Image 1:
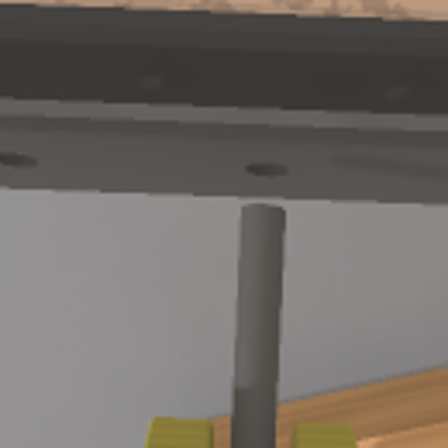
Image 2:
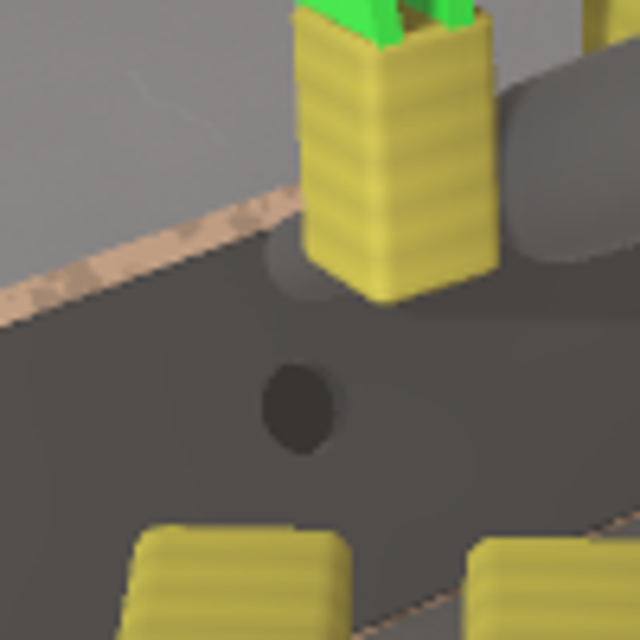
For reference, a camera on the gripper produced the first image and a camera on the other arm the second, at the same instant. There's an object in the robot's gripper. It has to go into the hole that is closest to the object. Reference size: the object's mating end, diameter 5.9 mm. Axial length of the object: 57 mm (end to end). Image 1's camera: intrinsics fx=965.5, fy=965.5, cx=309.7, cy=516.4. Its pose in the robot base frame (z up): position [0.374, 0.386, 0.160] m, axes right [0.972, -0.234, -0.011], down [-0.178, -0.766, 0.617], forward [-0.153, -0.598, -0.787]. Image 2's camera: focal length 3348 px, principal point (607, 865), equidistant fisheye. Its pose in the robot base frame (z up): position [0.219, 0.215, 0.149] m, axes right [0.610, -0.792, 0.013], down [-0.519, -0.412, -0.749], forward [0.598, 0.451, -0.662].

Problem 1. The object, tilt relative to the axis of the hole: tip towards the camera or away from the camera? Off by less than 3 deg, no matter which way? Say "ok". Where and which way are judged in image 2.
ok
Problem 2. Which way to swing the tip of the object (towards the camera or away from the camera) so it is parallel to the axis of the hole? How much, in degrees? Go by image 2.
Towards, 1 deg
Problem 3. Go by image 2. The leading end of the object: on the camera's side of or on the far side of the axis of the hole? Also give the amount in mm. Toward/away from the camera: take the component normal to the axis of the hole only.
Camera's side, 1 mm
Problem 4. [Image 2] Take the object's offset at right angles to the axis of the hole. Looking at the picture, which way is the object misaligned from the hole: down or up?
Up
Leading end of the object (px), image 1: (263, 209)
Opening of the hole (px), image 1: (267, 170)
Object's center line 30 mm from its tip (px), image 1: (253, 440)
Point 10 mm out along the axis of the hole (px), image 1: (265, 242)
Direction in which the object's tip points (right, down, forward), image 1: [0.05, -1.00, -0.05]
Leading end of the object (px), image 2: (307, 256)
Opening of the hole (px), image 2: (305, 407)
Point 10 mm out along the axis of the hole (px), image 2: (370, 391)
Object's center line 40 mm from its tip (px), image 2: (608, 150)
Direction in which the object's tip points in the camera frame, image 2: [-0.49, -0.02, 0.87]
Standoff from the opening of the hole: 8 mm
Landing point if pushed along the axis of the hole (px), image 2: (257, 273)
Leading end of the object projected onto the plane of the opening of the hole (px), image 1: (265, 148)
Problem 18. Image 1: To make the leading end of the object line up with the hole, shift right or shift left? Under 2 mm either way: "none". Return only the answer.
none
